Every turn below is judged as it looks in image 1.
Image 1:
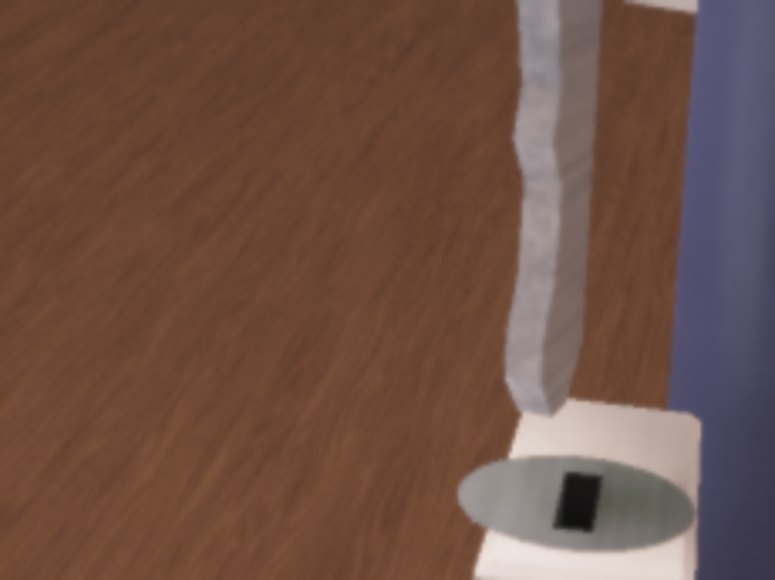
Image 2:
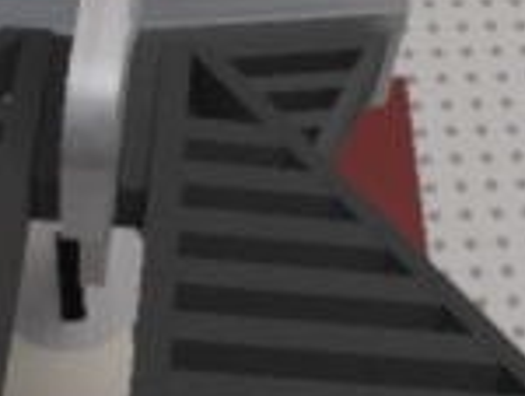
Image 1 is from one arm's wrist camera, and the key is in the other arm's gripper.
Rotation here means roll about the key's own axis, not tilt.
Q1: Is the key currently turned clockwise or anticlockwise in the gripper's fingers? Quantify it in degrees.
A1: 1° clockwise
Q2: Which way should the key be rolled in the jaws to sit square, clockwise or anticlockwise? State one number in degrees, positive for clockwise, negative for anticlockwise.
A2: -1
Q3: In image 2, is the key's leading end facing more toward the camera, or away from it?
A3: Away
